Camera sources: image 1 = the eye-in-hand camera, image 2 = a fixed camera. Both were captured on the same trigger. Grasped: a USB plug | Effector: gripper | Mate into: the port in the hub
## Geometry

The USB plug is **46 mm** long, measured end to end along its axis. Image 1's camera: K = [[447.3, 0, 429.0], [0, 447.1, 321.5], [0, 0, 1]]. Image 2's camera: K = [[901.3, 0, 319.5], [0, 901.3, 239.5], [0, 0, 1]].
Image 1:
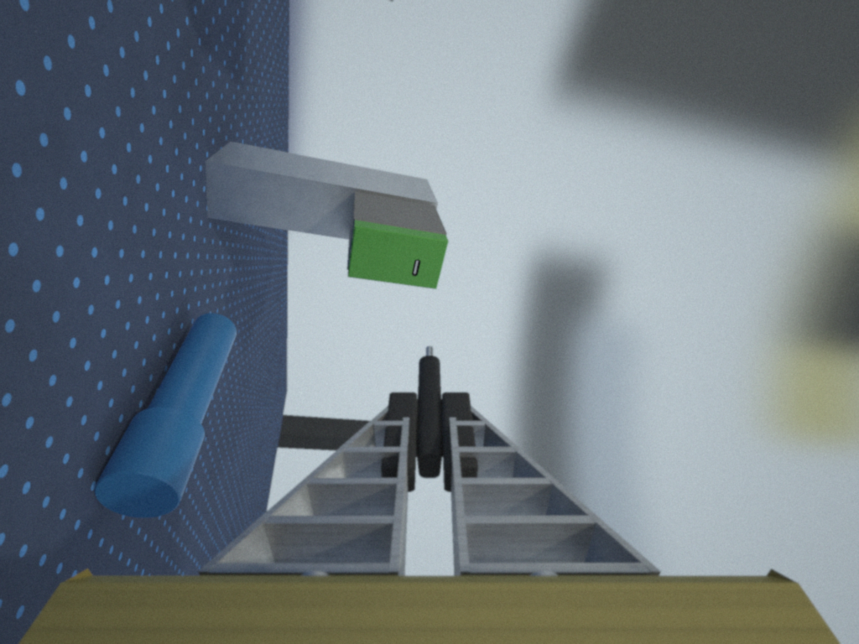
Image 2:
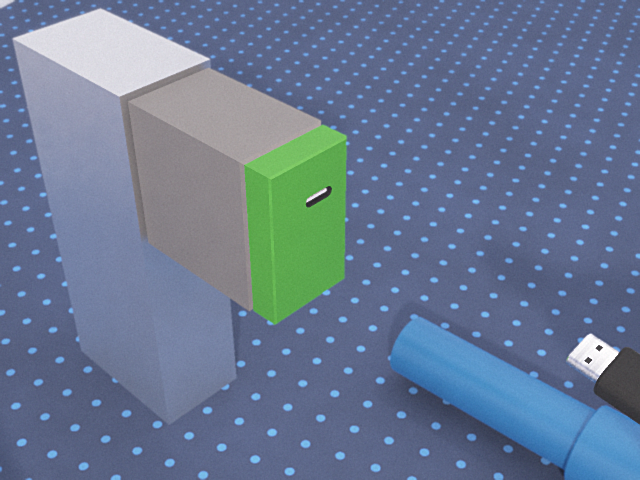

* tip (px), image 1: (429, 355)
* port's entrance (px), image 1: (416, 267)
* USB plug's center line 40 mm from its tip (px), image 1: (429, 446)
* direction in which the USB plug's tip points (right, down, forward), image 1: [0.00, -0.52, 0.86]
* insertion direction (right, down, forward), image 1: [-0.13, -0.53, 0.84]
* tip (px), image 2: (577, 347)
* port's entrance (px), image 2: (318, 196)
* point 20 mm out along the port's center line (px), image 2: (384, 231)
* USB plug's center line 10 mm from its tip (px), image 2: (623, 378)
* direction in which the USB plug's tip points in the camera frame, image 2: [-0.72, -0.51, 0.47]
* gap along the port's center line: 69.1 mm
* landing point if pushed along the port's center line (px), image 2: (318, 206)
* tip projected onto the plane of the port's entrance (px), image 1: (410, 266)
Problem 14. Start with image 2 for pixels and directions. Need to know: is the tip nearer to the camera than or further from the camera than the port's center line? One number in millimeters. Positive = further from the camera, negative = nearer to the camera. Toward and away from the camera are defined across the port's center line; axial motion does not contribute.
1.8
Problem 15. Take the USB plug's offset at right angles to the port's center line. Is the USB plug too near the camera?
No
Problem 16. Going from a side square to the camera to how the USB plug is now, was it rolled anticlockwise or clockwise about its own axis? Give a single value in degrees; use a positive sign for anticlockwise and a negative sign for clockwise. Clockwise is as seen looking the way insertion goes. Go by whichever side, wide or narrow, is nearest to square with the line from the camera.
-33
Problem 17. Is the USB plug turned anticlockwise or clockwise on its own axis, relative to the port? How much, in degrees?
anticlockwise, 12°
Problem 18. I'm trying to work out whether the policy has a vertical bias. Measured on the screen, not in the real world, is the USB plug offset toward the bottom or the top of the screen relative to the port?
Bottom
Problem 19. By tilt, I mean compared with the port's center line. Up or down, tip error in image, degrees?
Up 5°
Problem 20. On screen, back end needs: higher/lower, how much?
Higher, 5°
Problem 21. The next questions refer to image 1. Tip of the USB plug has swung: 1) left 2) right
2
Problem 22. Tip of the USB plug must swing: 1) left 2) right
1
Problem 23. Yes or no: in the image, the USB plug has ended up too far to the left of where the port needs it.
Yes
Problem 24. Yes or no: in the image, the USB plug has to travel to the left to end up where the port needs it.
No
